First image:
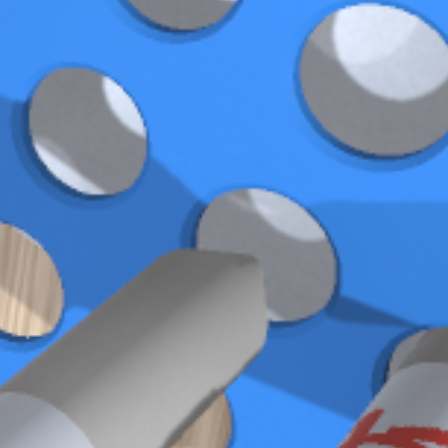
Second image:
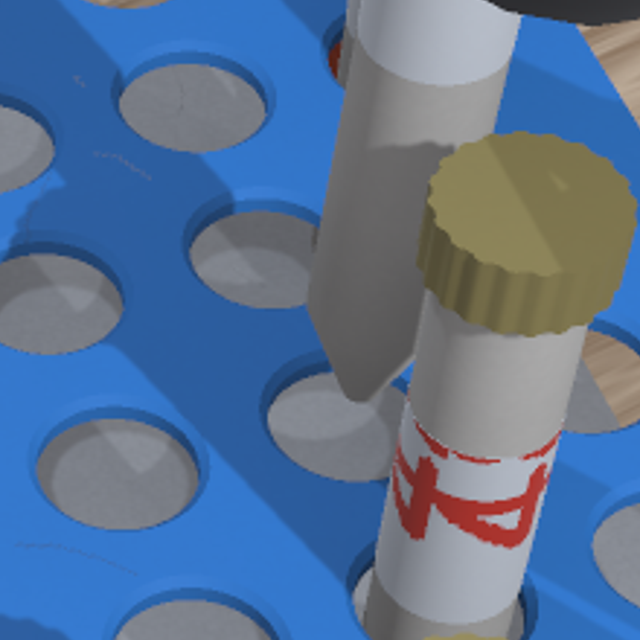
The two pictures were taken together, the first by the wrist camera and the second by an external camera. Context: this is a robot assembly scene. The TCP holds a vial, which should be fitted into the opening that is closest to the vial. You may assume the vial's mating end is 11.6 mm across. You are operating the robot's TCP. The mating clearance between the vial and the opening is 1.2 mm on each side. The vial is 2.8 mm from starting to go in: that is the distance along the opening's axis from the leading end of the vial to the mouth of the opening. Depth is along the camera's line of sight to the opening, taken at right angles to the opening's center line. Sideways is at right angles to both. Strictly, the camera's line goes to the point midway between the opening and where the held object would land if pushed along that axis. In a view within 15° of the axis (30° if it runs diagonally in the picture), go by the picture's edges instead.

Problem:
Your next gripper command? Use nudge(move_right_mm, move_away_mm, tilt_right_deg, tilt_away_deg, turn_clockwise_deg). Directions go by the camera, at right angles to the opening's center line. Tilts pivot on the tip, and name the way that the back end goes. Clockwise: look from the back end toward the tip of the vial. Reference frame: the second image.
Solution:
nudge(-0.4, -0.3, -1, 0, 0)
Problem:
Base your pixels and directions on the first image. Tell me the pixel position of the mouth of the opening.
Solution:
(257, 262)
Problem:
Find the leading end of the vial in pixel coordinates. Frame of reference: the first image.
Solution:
(247, 269)
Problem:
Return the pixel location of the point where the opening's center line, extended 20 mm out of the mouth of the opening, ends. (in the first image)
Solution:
(164, 348)
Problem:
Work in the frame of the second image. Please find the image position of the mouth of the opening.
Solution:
(350, 413)
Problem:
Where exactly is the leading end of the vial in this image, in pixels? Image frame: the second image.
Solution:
(359, 390)
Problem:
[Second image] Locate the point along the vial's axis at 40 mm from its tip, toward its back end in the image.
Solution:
(434, 37)
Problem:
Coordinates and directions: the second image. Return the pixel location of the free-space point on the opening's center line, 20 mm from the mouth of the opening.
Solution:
(379, 251)
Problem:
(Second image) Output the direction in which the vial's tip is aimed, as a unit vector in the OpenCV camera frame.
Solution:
[0.04, 0.64, 0.77]
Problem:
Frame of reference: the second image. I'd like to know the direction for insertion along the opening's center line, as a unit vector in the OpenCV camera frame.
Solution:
[0.06, 0.64, 0.77]
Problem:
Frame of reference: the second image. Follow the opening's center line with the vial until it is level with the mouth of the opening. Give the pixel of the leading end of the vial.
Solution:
(355, 412)
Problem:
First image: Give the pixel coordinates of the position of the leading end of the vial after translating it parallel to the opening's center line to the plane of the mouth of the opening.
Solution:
(259, 258)
